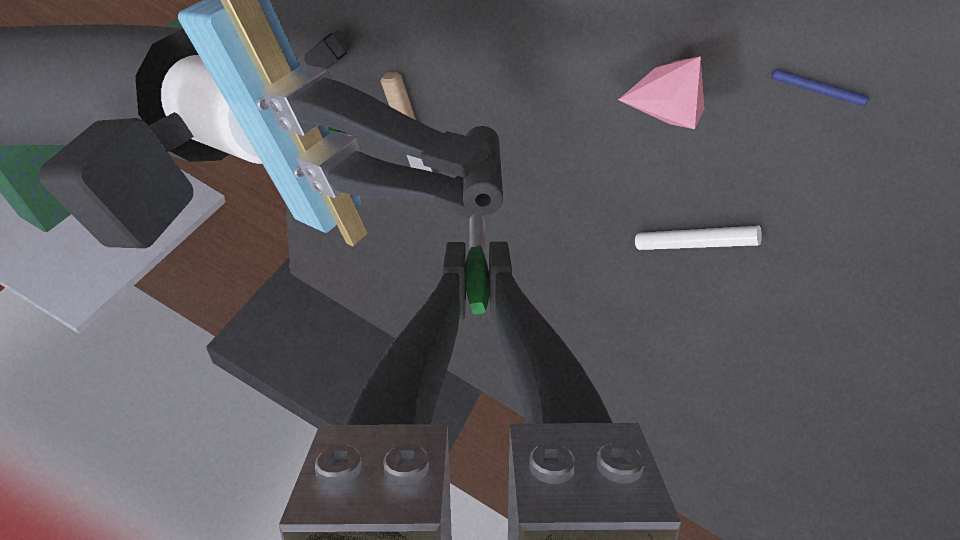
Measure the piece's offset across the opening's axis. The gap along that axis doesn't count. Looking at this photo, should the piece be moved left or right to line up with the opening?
It should be moved right.
